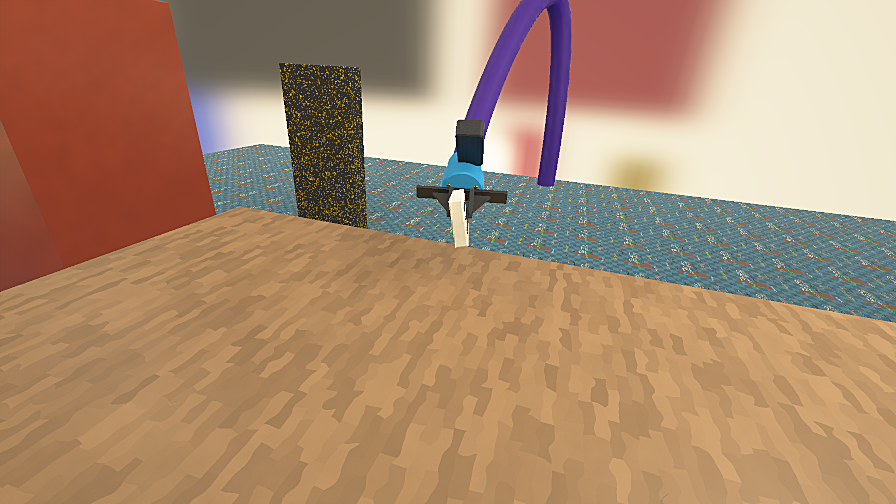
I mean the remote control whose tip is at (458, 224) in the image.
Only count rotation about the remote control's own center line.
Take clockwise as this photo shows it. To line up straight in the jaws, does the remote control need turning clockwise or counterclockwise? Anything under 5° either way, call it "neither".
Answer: clockwise

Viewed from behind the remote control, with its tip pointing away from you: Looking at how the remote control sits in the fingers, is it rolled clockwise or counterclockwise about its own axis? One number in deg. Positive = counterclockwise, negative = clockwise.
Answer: -12

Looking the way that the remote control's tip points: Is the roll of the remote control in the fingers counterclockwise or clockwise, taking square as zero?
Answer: clockwise
